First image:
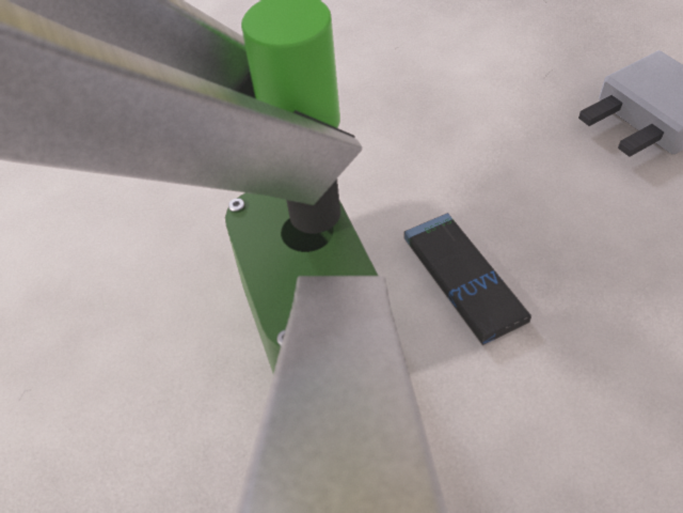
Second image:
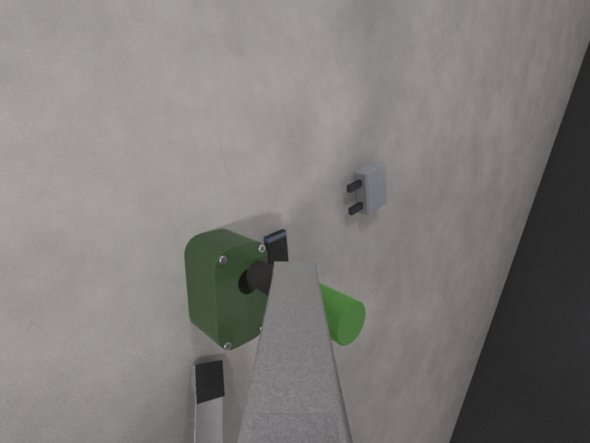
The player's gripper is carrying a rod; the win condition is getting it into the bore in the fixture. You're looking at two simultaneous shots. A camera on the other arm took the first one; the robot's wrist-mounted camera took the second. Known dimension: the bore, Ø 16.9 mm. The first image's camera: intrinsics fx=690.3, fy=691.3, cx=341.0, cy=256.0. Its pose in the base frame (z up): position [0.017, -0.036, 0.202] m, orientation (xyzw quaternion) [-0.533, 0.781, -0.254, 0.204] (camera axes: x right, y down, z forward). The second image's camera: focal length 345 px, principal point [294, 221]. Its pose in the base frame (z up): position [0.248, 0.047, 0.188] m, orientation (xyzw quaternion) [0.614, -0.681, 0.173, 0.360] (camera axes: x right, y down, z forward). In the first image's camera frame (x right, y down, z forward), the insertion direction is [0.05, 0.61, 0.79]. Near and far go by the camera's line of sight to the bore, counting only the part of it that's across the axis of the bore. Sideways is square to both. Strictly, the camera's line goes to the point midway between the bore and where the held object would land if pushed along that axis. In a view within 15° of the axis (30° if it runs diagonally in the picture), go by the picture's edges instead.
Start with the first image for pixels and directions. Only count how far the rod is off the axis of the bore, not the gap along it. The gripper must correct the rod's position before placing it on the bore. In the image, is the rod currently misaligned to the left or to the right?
To the right

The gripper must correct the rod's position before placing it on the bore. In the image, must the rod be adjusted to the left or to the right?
To the left

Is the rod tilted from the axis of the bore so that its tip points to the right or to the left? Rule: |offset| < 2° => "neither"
neither

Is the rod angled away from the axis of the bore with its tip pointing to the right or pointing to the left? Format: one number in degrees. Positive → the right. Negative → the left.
1

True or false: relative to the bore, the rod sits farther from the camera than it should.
True

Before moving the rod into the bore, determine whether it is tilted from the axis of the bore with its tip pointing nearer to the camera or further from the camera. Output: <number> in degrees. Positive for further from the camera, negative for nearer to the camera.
1
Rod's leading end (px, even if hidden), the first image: [315, 217]
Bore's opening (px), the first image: [307, 231]
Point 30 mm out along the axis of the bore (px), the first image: [297, 163]
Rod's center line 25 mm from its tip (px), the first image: [307, 162]
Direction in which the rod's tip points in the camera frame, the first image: [0.07, 0.60, 0.80]
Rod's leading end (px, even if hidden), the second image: [255, 272]
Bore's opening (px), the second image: [249, 280]
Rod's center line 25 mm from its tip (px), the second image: [282, 286]
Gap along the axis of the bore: 0.3 mm
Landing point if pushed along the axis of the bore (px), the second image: [255, 272]
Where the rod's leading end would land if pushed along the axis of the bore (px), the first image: [315, 218]

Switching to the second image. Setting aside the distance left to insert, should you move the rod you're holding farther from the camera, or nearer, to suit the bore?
Nearer
